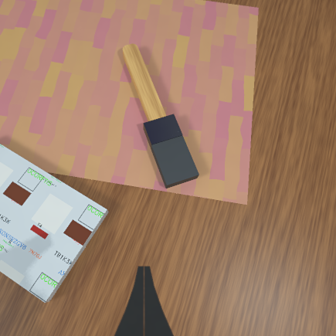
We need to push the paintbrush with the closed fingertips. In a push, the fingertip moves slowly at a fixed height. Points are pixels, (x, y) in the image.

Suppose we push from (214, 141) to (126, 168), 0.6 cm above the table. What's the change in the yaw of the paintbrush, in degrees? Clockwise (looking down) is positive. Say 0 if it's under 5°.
39

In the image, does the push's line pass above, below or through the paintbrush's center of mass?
Below it

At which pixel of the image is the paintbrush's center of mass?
(157, 118)

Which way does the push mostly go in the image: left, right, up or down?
left
